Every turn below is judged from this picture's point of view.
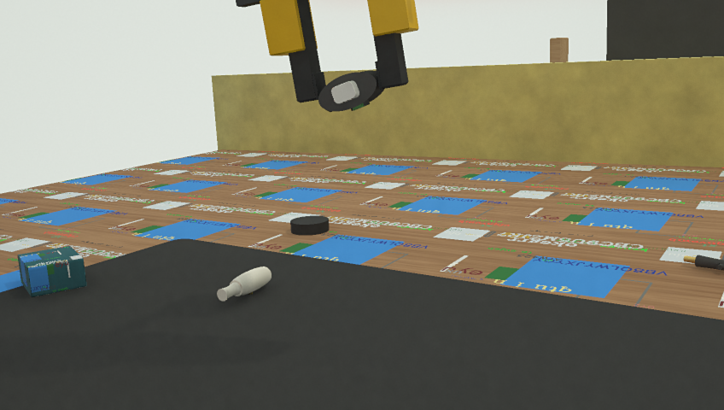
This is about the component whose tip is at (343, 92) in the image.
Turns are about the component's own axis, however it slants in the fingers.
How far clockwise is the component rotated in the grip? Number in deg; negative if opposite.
-12
